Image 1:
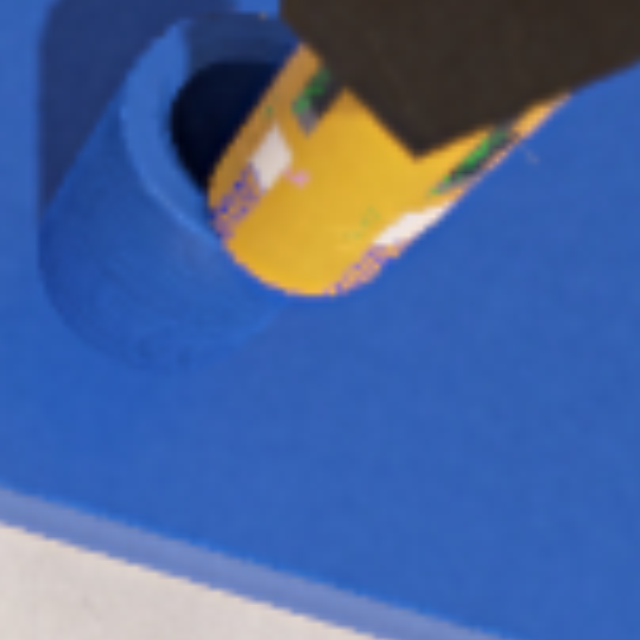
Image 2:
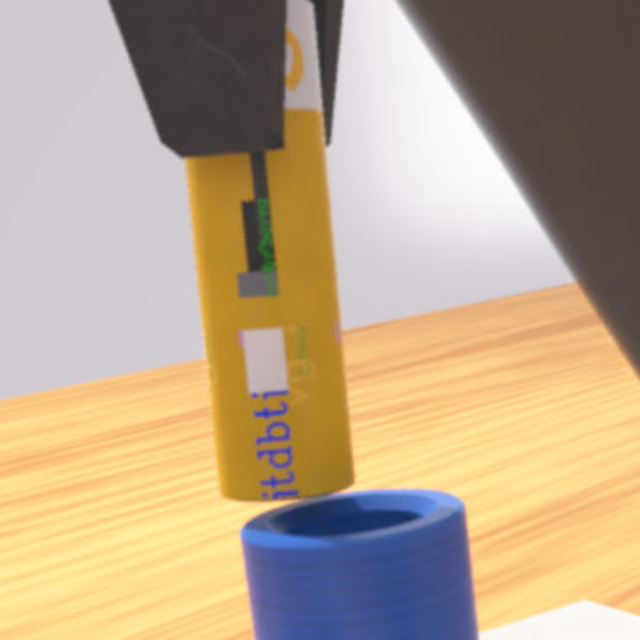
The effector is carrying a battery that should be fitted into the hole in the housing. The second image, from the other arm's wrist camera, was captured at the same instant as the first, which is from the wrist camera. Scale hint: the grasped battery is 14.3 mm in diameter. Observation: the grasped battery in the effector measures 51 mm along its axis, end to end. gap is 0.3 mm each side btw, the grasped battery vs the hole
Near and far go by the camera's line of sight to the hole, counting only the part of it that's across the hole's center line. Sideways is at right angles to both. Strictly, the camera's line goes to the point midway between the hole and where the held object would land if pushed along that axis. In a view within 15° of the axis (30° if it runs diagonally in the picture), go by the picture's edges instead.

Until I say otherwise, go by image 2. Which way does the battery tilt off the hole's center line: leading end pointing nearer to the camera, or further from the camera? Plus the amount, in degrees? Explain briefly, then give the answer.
If it were straight, the battery would be seen about 78° from end-on
It's seen about 81° from end-on
Its upper end leans 81 - 78 = 3° further from the camera, so its leading end points nearer to the camera
=> Nearer, 3 degrees
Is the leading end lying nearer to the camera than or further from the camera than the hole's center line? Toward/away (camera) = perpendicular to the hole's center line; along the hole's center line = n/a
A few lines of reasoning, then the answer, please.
Image 2: leading end at x=288, y=491, hole at x=353, y=513
Image 1: leading end at x=300, y=211, hole at x=263, y=127
Let g be the gap along the axis, d the offset away from image 2's camera, and s the offset to the right in image 2
s ≈ -6.3 mm
In image 2 it looks 3.2 mm out along the axis: 0.98 g + 0.22 d = 3.2
In image 1 it looks -3.7 mm out along the axis: 0.55 g - 0.84 d + 0.01 s = -3.7
Solving: g = 2.0 mm, d = 5.6 mm
=> Further
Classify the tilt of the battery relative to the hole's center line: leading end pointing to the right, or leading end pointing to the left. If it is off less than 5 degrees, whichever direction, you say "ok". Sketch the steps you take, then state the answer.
Leading end at x=288, y=491
30 mm back along its center line: x=260, y=205
If it were straight, that would be at x=250, y=205
The difference has a component of 9.8 px to the right
At about 9.92 px/mm, that's 9.8 / 9.92 = 1.0 mm
Its upper end leans asin(1.0 / 30) = 2° that way, so its leading end points to the left
=> ok
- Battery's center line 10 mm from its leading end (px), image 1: x=343, y=162
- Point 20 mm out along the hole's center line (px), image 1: x=360, y=10
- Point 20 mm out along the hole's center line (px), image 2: x=329, y=322
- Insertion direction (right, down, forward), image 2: [0.09, 0.97, 0.21]
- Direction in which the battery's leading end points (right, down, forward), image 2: [0.07, 0.98, 0.16]
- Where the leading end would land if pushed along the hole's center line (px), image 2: x=290, y=510
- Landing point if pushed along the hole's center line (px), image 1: x=290, y=221
